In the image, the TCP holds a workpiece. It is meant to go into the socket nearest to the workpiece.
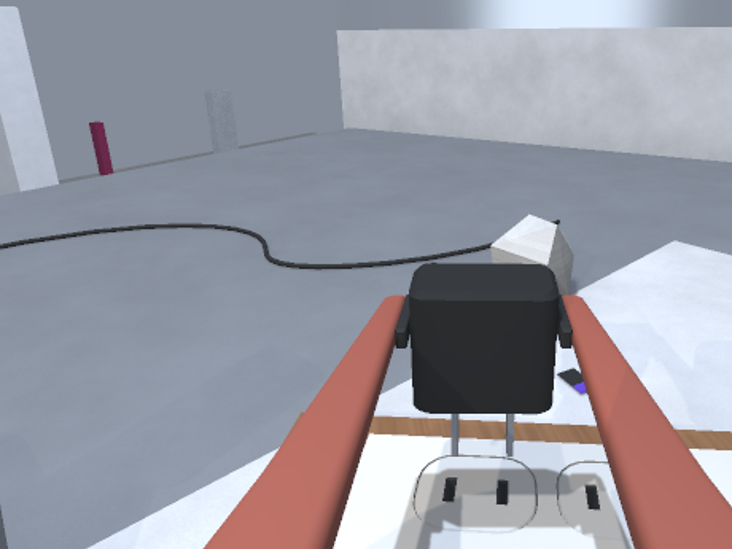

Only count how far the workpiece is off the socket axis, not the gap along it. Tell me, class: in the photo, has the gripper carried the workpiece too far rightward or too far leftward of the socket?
It has carried it too far rightward.
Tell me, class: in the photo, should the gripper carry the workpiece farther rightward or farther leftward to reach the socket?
It should carry it farther leftward.
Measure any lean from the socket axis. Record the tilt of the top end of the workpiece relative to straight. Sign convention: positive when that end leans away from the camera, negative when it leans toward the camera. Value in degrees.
-2.4°
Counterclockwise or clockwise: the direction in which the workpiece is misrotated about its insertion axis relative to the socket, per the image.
counterclockwise
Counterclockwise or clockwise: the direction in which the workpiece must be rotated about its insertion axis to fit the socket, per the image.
clockwise
